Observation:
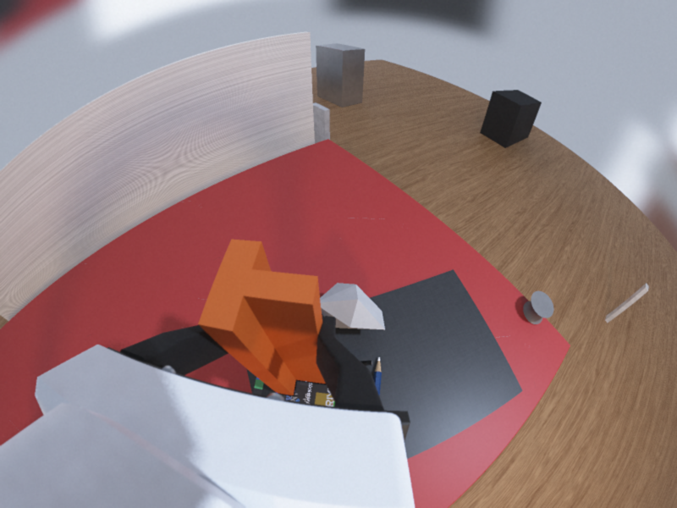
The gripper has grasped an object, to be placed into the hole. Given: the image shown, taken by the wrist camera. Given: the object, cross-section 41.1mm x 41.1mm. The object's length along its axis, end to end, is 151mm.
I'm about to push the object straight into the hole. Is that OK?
Yes. It's lined up and straight, so slide it straight in.
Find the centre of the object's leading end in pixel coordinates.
(303, 374)
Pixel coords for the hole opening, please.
(303, 374)
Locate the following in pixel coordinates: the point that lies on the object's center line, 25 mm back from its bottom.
(300, 367)
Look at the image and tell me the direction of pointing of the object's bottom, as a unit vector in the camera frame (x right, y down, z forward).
[0.00, 0.60, 0.80]
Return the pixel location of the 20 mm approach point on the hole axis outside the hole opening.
(301, 369)
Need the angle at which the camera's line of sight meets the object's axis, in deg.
14.1
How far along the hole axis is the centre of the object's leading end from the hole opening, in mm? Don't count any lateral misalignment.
Hard to tell when looking along the axis: probably 0 to 21 mm. A look from the side would settle it.
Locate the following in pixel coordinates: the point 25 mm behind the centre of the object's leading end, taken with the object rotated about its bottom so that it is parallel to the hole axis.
(300, 367)
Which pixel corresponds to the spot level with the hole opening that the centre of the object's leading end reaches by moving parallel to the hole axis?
(303, 374)
